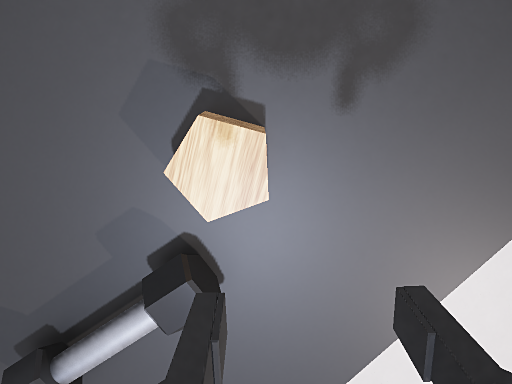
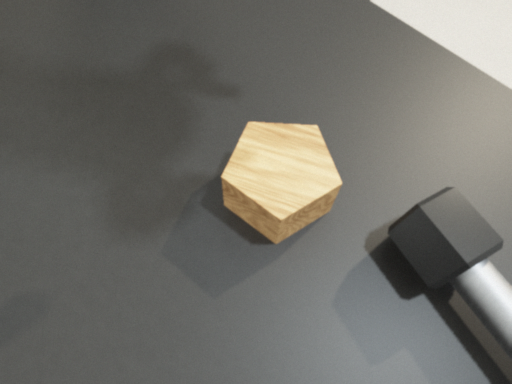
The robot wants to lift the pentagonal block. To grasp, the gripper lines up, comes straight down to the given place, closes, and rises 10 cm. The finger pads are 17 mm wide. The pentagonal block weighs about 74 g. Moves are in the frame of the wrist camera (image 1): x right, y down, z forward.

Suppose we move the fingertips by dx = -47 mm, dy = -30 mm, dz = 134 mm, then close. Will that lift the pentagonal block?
No.
